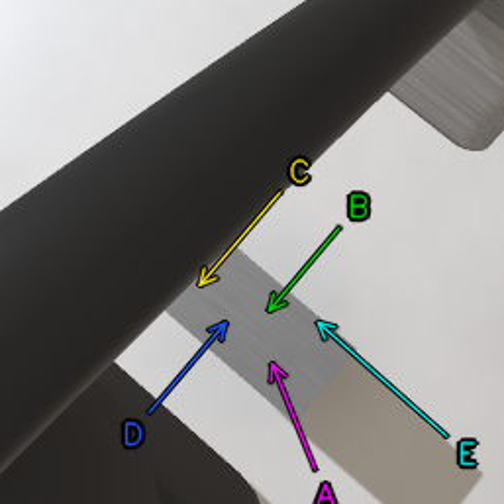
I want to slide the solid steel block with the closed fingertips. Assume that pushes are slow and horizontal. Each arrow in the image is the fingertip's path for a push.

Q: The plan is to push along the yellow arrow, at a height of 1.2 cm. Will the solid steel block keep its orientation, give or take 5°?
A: No.
